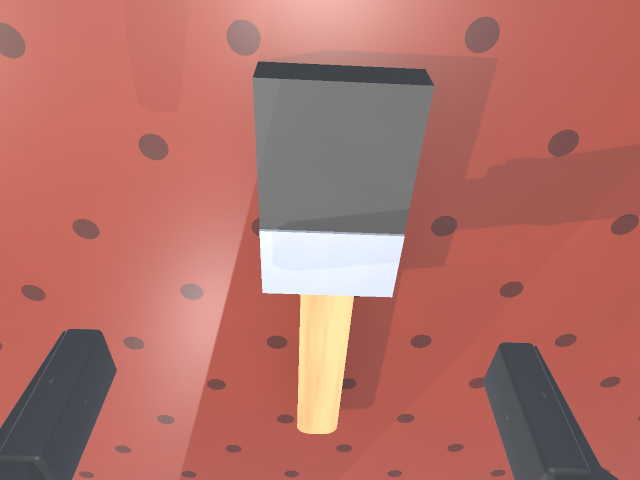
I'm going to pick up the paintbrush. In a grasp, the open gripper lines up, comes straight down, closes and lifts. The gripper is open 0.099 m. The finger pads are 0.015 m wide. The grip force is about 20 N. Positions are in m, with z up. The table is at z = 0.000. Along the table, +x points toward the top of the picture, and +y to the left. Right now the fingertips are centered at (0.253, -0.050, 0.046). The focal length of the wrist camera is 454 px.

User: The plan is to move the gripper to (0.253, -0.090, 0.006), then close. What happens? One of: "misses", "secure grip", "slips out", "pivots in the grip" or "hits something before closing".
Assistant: hits something before closing

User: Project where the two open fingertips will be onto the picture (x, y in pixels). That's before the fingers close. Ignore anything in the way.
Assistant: (277, 250) and (575, 261)
